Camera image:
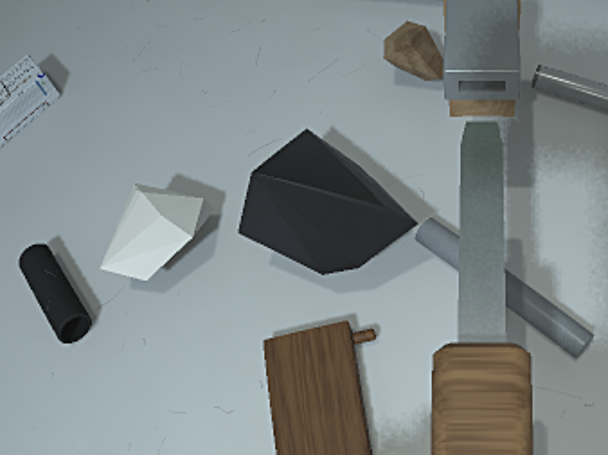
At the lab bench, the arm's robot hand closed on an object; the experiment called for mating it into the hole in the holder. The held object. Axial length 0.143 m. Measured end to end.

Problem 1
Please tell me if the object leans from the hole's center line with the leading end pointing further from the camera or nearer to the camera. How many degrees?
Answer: 0 degrees
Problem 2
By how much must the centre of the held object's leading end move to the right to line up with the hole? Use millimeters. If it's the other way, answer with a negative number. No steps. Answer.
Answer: 0.1
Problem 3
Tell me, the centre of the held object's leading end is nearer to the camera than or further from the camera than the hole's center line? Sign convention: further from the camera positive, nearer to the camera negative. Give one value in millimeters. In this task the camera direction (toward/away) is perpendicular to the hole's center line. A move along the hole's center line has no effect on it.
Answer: -10.8
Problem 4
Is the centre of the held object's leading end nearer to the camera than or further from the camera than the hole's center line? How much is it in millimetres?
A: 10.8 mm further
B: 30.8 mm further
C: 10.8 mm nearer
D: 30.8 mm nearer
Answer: C
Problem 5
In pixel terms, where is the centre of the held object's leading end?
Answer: (481, 122)
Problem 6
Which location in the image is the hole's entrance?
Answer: (482, 86)
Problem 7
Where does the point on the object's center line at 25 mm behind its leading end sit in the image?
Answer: (481, 197)
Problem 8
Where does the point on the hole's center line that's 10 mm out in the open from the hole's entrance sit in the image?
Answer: (482, 110)
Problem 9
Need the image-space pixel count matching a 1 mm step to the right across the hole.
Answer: 3.5
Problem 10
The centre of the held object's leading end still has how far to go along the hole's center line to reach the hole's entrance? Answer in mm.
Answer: 24.5 mm
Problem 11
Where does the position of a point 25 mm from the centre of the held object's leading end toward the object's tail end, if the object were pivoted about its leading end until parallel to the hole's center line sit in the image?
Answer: (481, 197)
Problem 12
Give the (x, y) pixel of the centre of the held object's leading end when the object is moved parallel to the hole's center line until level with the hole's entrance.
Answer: (481, 60)
